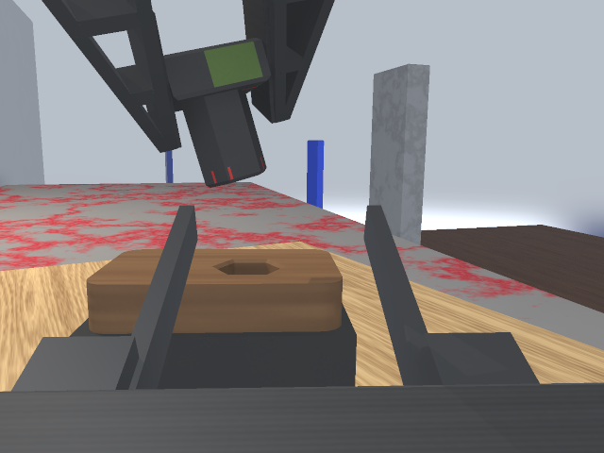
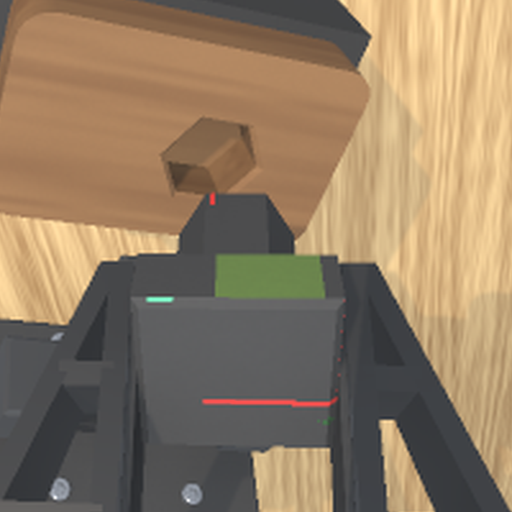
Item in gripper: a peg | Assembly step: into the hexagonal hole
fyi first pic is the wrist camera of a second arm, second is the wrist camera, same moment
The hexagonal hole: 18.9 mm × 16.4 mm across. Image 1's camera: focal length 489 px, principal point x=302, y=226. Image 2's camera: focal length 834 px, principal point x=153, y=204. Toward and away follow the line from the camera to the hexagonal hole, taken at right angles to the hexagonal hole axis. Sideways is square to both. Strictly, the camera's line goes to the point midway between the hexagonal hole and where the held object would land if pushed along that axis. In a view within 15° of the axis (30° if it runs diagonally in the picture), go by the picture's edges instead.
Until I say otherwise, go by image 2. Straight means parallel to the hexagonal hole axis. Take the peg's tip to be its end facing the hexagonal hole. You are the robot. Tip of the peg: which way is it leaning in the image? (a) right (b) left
a
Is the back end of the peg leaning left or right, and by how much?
Left, 12.6°
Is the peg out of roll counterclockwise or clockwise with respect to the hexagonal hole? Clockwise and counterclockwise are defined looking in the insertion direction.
counterclockwise
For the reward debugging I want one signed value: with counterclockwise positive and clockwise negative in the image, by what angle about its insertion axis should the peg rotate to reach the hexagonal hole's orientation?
-19.6°
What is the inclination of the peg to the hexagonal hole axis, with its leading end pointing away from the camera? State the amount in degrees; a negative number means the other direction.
9.8
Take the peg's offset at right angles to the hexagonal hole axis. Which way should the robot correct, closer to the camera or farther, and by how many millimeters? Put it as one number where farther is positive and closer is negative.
+4 mm
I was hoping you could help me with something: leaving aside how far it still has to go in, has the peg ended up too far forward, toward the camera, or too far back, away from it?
forward
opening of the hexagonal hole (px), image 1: x=249, y=266
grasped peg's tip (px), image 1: x=237, y=179
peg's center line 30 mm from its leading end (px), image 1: x=206, y=73
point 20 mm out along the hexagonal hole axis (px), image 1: x=248, y=197
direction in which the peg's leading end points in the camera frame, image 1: [0.26, 0.95, 0.18]
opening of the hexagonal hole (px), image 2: x=212, y=162
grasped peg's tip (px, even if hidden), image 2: x=236, y=231
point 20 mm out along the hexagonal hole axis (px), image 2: x=240, y=227
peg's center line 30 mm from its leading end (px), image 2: x=236, y=359
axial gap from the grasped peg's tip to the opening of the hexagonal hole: 25 mm
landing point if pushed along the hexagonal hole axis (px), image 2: x=201, y=150
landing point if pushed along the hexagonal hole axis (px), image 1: x=238, y=264
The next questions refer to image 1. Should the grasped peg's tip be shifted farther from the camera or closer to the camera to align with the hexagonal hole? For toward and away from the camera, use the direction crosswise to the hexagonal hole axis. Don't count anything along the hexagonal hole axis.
closer
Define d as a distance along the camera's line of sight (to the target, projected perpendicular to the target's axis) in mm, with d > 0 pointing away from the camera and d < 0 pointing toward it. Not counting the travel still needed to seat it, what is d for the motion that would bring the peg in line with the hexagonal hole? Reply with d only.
-2
